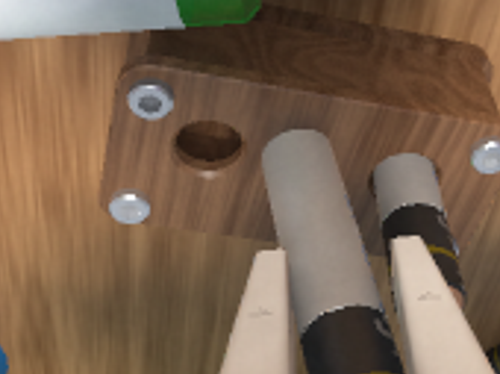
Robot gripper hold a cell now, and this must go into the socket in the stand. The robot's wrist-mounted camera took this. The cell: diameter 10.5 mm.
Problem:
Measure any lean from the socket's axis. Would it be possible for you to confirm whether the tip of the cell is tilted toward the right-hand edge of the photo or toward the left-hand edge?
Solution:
It is tilted toward the left-hand edge.
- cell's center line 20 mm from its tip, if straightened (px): [302, 266]

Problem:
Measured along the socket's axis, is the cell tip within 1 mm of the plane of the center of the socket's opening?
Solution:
no
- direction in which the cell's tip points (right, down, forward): [-0.20, -0.58, 0.79]

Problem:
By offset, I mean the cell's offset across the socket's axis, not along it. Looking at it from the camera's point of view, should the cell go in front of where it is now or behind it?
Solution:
behind

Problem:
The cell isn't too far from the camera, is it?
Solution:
No, it isn't.
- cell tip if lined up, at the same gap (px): [205, 191]
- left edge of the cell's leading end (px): [262, 157]
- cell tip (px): [296, 153]
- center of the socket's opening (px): [208, 149]

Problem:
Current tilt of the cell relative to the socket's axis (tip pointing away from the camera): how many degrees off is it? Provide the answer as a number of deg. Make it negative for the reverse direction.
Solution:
-1
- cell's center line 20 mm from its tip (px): [326, 265]
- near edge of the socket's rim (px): [207, 124]
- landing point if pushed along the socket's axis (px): [293, 112]
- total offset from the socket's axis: 15.6 mm
